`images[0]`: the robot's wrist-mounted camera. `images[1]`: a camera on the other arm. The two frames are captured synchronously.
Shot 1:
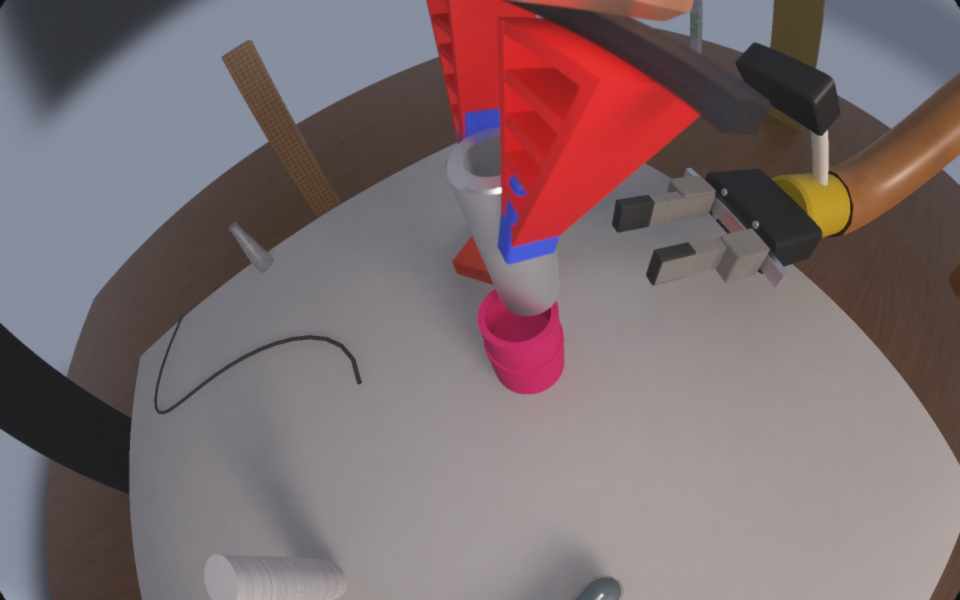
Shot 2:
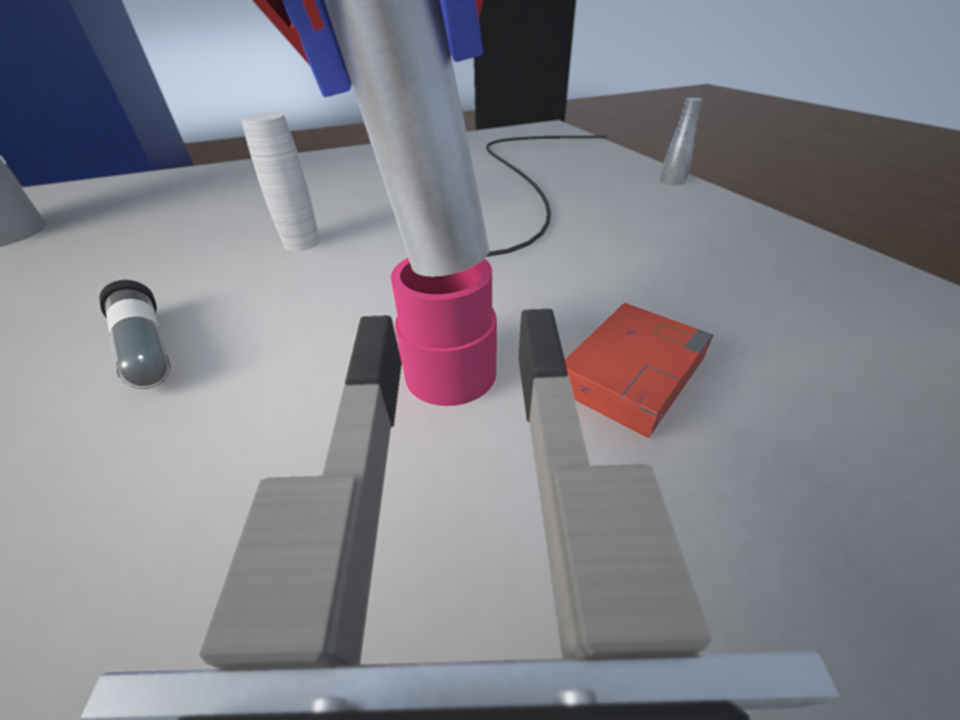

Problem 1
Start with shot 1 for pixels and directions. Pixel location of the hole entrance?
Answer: (517, 312)
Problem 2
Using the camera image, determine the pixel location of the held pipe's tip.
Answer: (528, 287)
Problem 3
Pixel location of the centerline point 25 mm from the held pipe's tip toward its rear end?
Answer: (522, 263)
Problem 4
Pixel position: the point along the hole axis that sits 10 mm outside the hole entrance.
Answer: (514, 302)
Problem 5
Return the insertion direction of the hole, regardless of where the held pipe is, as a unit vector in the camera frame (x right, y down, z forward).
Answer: [0.22, 0.59, 0.78]
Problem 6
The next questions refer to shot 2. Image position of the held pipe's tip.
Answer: (450, 256)
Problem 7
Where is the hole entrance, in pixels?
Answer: (441, 272)
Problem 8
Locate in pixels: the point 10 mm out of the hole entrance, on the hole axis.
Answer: (439, 252)
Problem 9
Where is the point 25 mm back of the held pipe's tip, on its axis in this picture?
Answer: (434, 197)
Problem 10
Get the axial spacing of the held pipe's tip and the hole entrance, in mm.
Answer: 12.5
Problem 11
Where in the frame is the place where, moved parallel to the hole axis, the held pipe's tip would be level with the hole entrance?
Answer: (452, 282)
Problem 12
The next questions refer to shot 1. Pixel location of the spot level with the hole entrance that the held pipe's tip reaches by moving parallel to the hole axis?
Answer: (531, 301)
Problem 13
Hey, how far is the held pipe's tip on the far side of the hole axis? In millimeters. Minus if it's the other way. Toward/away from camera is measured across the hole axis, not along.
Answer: +6.0
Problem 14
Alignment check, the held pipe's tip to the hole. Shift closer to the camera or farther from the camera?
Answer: closer
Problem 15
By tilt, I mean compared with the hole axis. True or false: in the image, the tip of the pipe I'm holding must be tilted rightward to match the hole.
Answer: False
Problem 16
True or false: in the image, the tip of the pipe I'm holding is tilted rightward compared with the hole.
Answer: True
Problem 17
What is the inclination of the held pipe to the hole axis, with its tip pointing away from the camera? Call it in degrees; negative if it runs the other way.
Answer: +10.3
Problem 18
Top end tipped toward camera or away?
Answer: toward
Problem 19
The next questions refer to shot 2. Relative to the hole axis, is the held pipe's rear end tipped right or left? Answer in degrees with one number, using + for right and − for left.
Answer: -9.8
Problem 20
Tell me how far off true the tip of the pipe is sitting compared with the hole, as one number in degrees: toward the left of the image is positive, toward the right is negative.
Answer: -9.8°
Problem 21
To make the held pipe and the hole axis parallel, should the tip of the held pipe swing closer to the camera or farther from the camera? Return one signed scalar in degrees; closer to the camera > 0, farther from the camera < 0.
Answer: -3.9
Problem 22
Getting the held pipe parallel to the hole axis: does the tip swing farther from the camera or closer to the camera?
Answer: farther
